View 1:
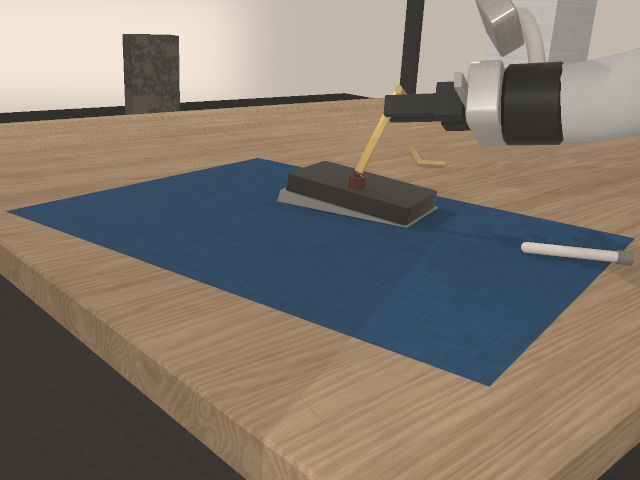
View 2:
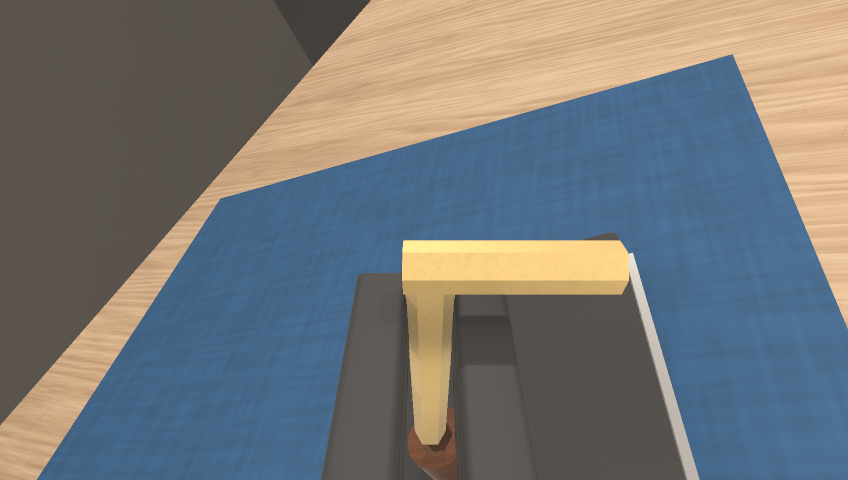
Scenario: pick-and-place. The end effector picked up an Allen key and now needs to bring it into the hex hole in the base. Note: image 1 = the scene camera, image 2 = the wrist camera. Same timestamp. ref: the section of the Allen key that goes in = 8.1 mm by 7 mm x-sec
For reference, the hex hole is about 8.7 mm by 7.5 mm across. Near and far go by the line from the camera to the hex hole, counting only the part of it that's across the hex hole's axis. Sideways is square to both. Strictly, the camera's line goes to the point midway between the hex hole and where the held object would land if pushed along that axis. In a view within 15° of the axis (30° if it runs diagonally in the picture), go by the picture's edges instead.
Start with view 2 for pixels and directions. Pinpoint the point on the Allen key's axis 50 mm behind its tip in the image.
[430, 353]
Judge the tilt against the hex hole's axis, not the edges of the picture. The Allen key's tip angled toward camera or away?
away
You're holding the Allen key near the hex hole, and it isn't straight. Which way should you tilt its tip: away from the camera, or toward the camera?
toward
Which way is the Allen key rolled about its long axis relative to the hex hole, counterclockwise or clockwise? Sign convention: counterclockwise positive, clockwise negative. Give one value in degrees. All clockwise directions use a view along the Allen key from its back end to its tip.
-1
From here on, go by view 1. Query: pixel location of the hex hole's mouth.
[358, 176]
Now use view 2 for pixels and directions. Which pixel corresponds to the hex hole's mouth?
[436, 436]
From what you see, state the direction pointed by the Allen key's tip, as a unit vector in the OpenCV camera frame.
[0.00, 0.58, 0.82]
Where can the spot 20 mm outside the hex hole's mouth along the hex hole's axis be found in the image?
[403, 402]
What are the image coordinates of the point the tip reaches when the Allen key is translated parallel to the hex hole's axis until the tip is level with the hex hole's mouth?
[435, 437]
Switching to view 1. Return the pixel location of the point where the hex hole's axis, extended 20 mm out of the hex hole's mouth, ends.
[361, 154]
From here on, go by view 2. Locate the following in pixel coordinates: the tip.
[430, 431]
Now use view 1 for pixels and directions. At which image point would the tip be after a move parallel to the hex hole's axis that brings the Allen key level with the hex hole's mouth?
[357, 176]
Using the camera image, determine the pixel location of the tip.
[358, 172]
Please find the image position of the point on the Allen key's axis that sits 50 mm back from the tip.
[383, 122]
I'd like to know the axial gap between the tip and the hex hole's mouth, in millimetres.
3 mm
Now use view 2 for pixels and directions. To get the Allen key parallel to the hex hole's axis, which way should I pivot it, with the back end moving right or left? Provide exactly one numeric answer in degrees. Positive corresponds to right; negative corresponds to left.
-12
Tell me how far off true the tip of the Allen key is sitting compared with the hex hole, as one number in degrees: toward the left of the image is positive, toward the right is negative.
12°
